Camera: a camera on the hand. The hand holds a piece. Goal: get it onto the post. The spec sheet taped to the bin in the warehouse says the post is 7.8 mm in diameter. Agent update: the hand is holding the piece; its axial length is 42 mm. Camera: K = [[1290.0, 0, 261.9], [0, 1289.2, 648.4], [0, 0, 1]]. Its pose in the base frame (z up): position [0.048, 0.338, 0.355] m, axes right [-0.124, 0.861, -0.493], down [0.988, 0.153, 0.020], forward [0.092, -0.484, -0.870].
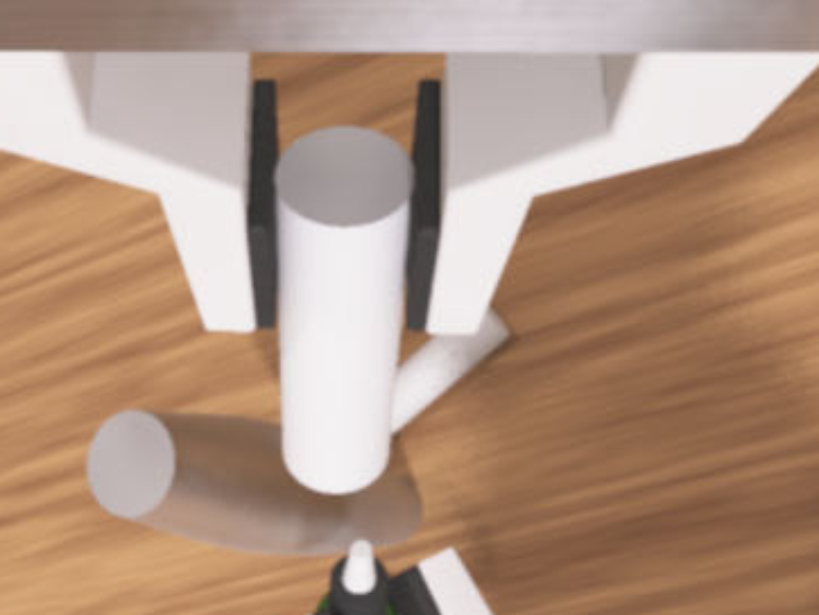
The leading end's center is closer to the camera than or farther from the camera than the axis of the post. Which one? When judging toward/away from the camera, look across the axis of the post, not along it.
farther
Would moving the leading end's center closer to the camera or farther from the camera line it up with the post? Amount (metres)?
closer, 0.0124 m
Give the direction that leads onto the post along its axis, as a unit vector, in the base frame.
[0.48, -0.35, -0.80]
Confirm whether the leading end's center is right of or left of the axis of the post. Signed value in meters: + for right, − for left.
-0.0036
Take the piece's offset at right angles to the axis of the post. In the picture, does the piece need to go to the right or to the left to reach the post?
It needs to go to the right.
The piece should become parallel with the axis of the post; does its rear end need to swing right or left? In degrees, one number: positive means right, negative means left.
0
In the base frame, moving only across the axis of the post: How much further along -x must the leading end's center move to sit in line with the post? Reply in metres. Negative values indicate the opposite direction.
-0.0105
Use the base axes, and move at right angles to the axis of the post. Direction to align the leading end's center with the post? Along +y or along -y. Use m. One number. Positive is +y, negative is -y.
+0.0066
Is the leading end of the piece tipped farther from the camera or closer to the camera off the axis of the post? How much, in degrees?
closer, 3°
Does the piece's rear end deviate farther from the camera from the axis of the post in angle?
yes
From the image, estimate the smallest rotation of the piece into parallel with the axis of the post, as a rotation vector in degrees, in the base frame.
[0, 3, -1]
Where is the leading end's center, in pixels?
(335, 449)
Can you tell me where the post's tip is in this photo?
(361, 549)
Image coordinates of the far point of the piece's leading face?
(338, 407)
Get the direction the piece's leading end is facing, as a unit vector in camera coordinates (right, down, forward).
[0.03, 0.45, 0.89]
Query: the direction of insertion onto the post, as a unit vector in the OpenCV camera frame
[0.03, 0.41, 0.91]
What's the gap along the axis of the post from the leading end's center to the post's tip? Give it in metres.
0.0015 m
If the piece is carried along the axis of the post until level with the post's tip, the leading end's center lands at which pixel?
(335, 456)
